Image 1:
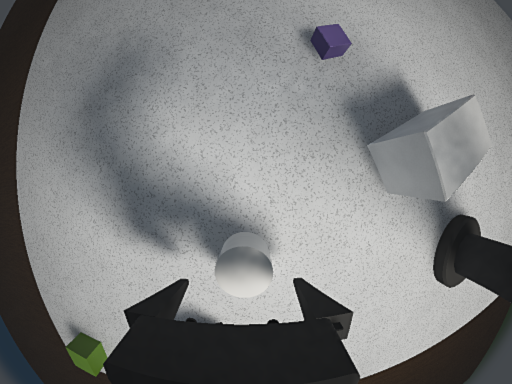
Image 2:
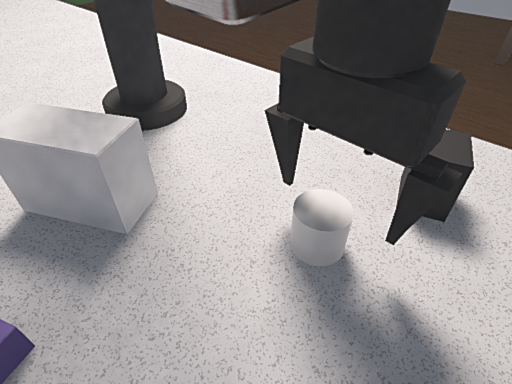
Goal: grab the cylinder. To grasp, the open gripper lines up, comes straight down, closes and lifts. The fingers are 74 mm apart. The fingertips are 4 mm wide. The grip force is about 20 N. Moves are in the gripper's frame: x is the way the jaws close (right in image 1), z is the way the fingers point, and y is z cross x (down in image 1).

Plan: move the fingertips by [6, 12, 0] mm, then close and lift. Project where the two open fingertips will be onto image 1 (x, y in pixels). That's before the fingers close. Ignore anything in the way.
[198, 295] and [300, 293]

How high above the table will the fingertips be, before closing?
28 mm

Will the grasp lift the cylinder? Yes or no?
No

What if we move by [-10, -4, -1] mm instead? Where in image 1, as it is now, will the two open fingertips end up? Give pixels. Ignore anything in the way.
[174, 275] and [278, 277]

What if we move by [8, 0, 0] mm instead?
[199, 281] and [303, 279]
